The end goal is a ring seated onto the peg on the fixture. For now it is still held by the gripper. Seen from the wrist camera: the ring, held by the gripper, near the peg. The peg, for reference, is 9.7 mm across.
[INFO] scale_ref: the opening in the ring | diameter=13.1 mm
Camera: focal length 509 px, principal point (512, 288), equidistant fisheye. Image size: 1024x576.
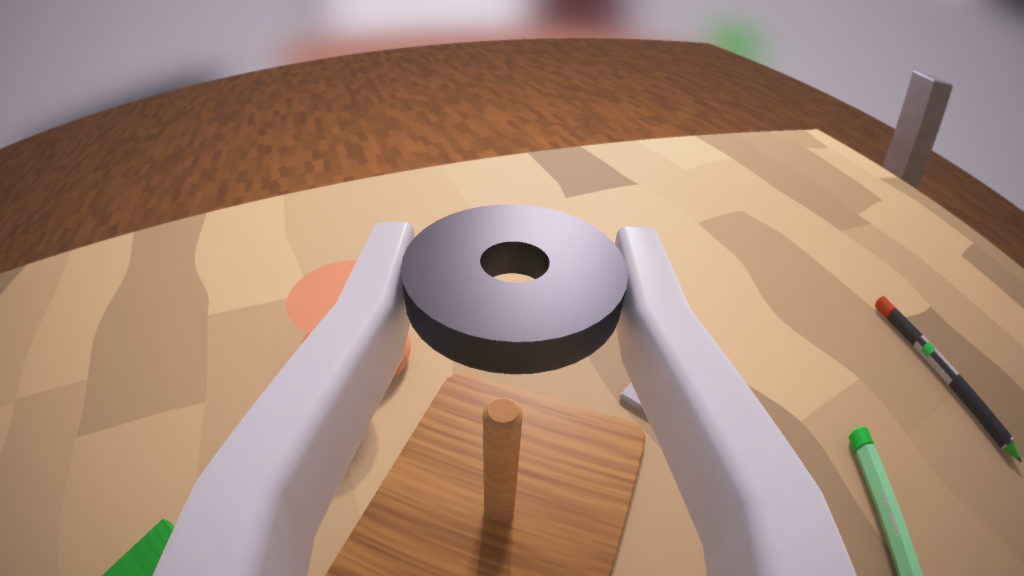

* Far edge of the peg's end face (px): (503, 398)
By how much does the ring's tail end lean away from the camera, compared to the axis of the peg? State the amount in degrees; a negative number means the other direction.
-1
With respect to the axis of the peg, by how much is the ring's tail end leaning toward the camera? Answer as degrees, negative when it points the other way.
+1
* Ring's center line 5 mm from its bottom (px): (514, 273)
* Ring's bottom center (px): (513, 293)
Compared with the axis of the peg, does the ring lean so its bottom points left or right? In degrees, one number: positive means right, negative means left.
0
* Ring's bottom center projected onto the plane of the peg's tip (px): (508, 402)
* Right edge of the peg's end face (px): (517, 410)
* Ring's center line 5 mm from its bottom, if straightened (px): (514, 273)
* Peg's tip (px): (502, 410)
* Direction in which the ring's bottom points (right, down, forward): [-0.03, 0.78, 0.63]
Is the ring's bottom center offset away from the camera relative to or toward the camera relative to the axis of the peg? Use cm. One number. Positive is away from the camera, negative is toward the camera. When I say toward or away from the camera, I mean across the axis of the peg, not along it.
+0.3
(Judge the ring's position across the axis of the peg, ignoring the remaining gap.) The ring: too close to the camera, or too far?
Too far
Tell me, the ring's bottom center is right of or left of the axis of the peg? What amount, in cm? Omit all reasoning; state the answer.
0.1 cm right
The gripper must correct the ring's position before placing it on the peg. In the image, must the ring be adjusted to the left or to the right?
To the left
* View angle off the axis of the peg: 38°
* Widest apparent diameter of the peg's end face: 30 px
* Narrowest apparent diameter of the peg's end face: 24 px
